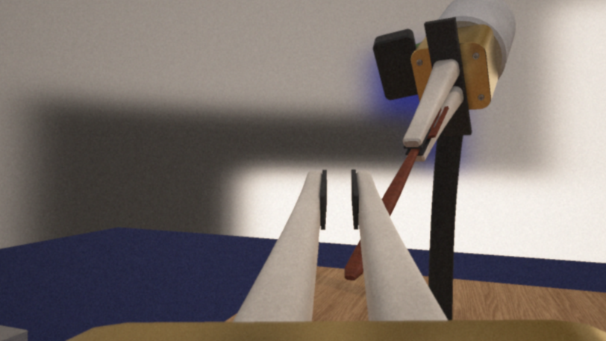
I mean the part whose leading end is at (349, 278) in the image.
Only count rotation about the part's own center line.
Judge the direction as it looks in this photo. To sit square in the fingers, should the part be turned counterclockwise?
No
